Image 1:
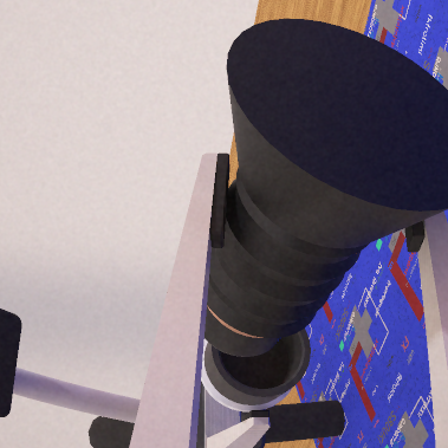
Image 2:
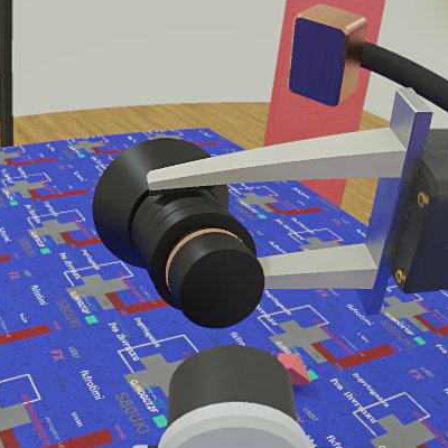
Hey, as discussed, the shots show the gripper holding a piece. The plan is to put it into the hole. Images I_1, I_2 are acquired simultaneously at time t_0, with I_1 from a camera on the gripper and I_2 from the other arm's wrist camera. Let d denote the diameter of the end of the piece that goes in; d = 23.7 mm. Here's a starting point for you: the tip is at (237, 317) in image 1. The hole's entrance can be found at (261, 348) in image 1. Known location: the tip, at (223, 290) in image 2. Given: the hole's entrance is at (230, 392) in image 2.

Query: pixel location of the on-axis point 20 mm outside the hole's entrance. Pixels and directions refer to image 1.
(277, 330)

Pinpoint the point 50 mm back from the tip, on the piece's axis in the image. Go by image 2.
(176, 225)

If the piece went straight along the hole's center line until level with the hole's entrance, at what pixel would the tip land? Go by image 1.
(222, 340)

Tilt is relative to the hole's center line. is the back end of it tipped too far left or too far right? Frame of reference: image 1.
right

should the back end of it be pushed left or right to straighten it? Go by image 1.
left

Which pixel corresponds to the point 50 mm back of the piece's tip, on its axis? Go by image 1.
(316, 183)

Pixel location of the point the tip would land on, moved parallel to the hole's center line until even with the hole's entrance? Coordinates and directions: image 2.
(225, 354)

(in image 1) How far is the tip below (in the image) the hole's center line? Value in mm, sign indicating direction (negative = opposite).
-1.5

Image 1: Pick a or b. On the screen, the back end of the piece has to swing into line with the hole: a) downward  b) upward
a

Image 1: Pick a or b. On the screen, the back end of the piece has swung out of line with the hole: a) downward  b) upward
b

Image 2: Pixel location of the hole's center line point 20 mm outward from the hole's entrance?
(228, 337)

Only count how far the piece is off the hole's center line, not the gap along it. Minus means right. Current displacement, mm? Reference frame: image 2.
0.7 mm

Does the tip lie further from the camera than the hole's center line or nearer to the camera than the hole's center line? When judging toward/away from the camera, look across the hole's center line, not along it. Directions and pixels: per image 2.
Nearer

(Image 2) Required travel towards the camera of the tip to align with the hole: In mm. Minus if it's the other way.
-11.6

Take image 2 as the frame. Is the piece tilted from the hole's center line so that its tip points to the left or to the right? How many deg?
Right, 16.4°

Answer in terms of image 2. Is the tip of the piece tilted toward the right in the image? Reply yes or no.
yes
